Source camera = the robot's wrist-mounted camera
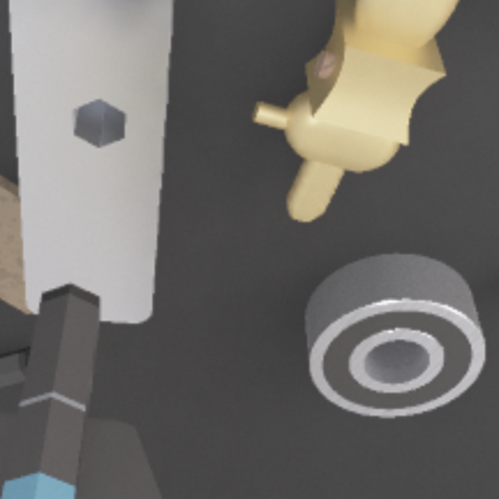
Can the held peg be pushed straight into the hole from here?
Yes. It's lined up and straight, so guide it straight in.
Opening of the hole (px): (99, 123)
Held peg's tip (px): (71, 306)
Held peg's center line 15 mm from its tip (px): (56, 400)
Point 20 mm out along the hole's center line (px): (85, 206)
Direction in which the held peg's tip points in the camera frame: [0.03, -0.68, 0.73]
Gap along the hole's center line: 39.8 mm
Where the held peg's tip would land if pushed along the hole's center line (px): (100, 124)
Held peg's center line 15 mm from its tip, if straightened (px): (56, 400)
